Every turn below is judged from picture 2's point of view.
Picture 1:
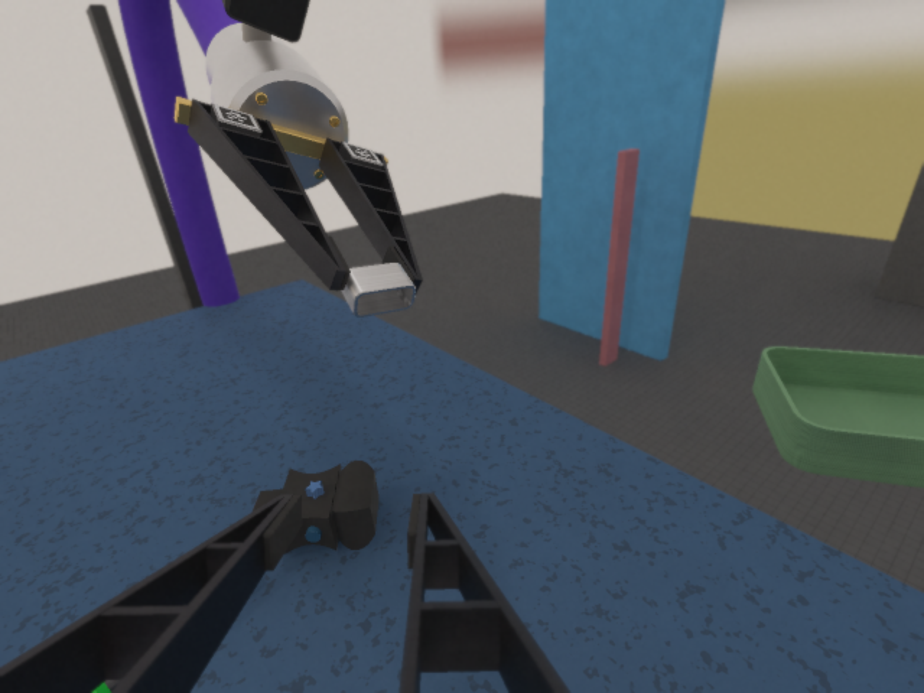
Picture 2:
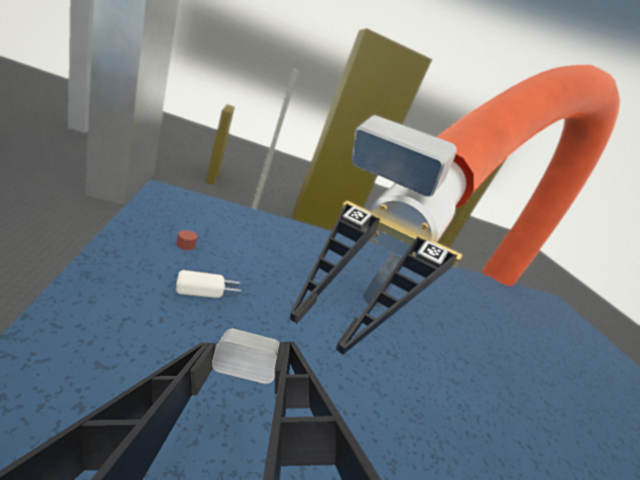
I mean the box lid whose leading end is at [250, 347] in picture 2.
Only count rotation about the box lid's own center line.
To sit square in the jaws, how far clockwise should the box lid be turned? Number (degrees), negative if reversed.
-16
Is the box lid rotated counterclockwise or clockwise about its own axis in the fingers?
clockwise
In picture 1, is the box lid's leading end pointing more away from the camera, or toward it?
toward
